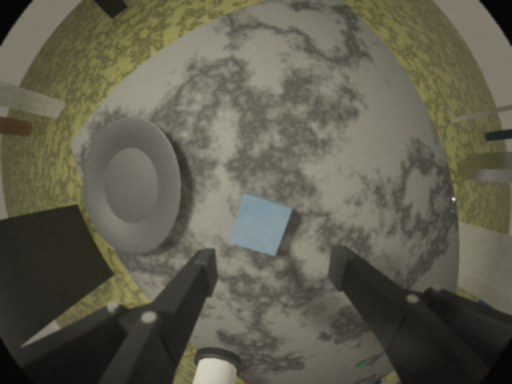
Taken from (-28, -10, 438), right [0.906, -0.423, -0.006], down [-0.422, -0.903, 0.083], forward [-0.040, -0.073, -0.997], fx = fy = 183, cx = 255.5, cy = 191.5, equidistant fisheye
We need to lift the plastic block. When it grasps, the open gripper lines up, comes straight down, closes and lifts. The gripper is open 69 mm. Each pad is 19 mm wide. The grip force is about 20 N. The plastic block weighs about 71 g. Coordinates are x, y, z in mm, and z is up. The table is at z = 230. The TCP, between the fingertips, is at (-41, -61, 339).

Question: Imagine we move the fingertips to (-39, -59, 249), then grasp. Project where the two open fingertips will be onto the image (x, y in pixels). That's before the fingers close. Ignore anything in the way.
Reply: (235, 223) and (299, 222)

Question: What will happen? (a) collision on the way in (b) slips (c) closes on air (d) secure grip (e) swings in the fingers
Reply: a

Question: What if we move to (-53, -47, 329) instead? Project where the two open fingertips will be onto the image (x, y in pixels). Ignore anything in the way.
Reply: (193, 245) and (299, 246)

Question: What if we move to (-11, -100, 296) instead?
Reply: (279, 265) and (351, 258)

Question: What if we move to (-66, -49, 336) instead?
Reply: (176, 257) and (284, 261)

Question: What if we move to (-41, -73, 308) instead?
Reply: (231, 258) and (319, 255)

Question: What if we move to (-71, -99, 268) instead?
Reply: (223, 272) and (288, 271)

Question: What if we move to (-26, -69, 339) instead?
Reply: (244, 266) and (351, 259)

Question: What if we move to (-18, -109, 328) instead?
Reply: (279, 298) and (363, 287)

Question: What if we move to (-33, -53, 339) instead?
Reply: (221, 248) and (335, 244)
